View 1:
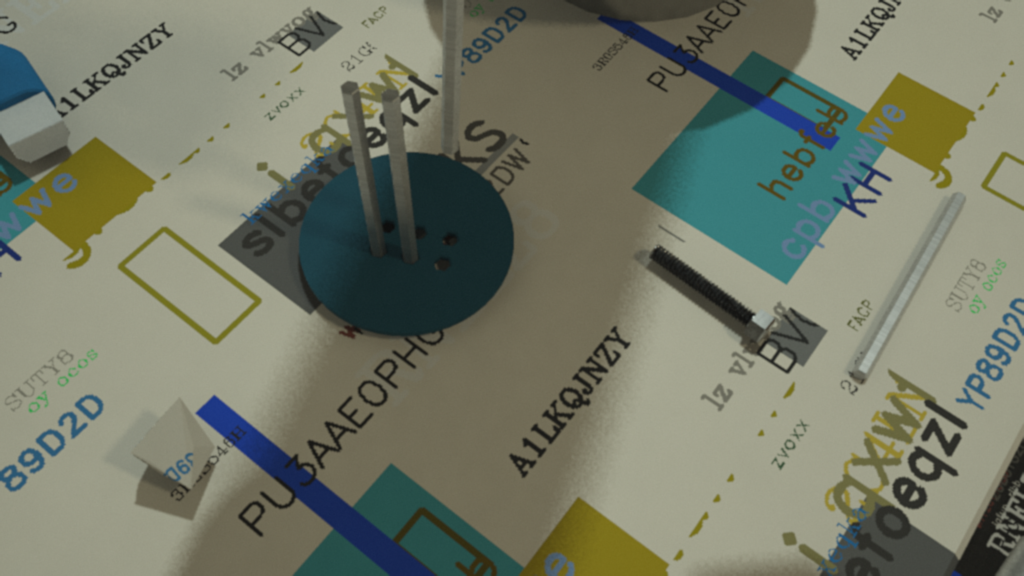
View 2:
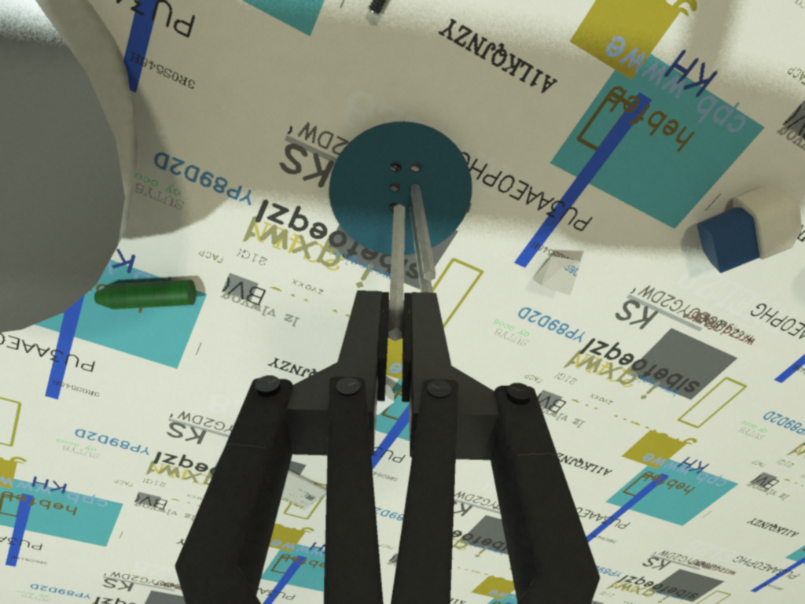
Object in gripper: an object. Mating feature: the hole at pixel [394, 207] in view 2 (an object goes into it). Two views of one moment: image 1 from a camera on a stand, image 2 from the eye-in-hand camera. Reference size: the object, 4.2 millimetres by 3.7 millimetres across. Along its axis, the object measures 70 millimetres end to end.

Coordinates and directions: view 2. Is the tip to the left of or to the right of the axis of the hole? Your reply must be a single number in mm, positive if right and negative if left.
1.8

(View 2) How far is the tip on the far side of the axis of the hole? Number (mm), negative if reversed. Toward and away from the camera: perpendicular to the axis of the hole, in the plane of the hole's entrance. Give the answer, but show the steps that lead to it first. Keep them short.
View 2: tip at (399, 209), hole at (394, 207)
View 1: tip at (449, 149), hole at (387, 225)
Let g be the gap along the axis, d the offset away from view 2's camera, and s the offset to the right in view 2
s ≈ 1.8 mm
In view 2 it looks 0.7 mm out along the axis: 0.45 g + 0.89 d - 0.01 s = 0.7
In view 1 it looks 17.4 mm across the axis (right is positive): -0.96 d - 0.28 s = 17.4
Solving: g = 38.5 mm, d = -18.7 mm
So: -18.7

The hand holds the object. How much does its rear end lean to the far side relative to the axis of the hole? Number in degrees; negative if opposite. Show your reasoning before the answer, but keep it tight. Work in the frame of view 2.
If it were straight, the object would be seen about 27° from end-on
It's seen about 25° from end-on
Its rear end leans 27 - 25 = 2° to the near side, so its tip points to the far side
So: -2

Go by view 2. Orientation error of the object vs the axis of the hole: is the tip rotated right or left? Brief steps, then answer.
Tip at (399, 209)
50 mm back along its center line: (396, 289)
If it were straight, that would be at (408, 294)
The difference has a component of 11.0 px left
At about 3.75 px/mm, that's 11.0 / 3.75 = 2.9 mm
Its rear end leans asin(2.9 / 50) = 3° that way, so its tip points right
So: right

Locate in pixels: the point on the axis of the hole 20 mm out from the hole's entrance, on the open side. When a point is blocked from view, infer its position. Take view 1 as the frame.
(380, 182)

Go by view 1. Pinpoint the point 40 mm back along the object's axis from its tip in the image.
(453, 17)

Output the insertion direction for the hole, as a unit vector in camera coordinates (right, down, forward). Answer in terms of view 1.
[-0.03, 0.49, 0.87]

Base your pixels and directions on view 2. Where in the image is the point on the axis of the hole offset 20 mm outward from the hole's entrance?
(396, 231)

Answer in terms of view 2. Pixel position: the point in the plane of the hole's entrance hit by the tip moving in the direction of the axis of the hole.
(394, 165)

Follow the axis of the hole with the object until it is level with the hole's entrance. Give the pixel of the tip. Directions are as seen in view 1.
(453, 236)
